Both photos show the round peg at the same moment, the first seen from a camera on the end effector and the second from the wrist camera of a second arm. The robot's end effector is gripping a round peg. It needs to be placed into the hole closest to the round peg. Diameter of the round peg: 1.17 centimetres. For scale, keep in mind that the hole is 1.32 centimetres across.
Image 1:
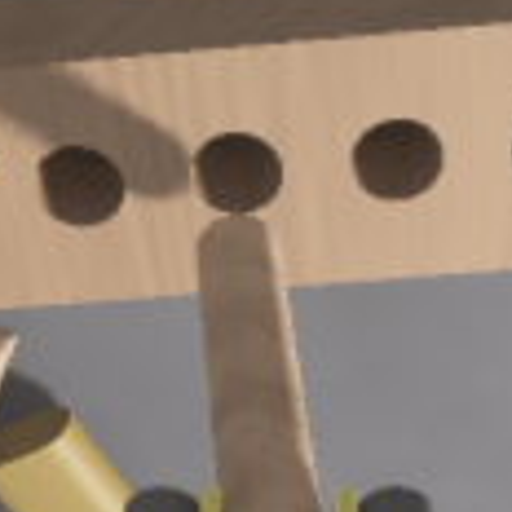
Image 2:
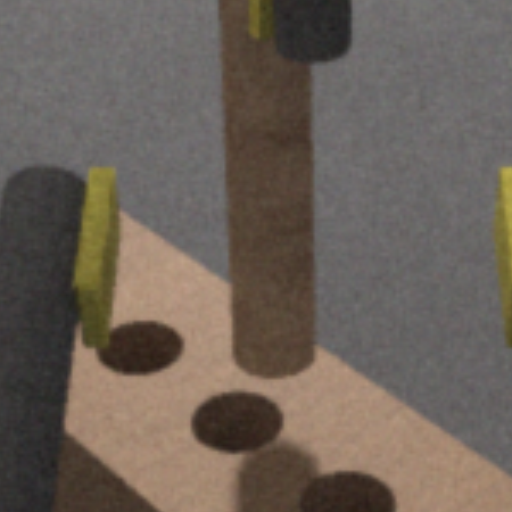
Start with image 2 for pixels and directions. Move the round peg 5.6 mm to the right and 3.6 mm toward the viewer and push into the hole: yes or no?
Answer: No. That move goes the wrong way. Swing the round peg's rear end 7° toward the viewer, pivoting on its leading end. Shift the round peg 5.6 mm to the left and 3.6 mm toward the viewer. Then push it straight in.
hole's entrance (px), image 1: (237, 174)
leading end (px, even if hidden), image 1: (236, 245)
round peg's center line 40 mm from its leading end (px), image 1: (262, 449)
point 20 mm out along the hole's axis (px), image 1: (233, 253)
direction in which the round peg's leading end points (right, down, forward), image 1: [-0.10, -0.73, 0.67]
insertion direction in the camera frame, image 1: [0.00, -0.68, 0.73]
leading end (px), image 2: (274, 359)
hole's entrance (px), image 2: (237, 421)
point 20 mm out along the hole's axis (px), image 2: (231, 307)
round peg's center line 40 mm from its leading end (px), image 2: (267, 95)
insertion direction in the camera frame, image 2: [0.02, 0.84, 0.54]
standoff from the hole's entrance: 7.9 mm
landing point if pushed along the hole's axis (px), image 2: (276, 402)
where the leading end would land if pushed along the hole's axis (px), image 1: (237, 215)
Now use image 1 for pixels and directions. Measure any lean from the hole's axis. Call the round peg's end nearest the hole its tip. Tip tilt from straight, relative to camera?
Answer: 4° toward the camera.
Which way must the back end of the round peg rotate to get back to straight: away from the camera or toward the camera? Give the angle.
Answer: Toward the camera, 4°
